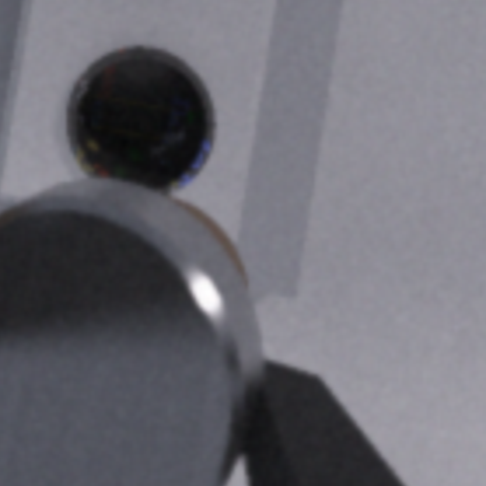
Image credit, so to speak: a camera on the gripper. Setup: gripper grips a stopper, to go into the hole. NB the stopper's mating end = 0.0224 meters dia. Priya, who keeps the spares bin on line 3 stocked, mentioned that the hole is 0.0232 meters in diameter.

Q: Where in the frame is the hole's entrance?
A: (141, 124)

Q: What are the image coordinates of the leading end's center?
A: (161, 287)

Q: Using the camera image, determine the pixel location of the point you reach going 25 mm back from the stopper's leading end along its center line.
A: (87, 362)

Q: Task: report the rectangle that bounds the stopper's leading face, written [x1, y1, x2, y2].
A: [79, 195, 249, 382]

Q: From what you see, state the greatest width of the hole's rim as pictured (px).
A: 135 px

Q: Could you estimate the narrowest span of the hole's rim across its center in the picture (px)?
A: 131 px

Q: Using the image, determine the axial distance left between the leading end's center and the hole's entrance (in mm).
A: 64.8 mm

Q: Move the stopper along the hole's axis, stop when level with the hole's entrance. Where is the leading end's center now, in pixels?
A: (135, 132)

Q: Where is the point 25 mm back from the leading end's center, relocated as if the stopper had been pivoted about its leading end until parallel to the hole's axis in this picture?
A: (180, 399)

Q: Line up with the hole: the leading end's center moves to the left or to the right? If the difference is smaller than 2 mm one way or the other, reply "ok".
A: ok

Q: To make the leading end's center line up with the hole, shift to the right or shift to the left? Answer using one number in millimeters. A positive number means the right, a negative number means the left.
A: 1.3

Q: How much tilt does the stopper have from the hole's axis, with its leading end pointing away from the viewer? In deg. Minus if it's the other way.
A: 10

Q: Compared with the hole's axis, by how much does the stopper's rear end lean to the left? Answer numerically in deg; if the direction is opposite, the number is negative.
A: 19

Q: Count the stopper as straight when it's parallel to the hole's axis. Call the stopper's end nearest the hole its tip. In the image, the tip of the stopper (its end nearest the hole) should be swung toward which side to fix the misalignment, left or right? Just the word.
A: left

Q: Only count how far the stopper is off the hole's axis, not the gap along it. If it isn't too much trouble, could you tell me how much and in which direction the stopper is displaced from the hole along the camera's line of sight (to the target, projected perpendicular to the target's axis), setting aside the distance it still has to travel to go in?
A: 1.3 mm away from the camera

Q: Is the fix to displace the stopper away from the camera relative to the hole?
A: No
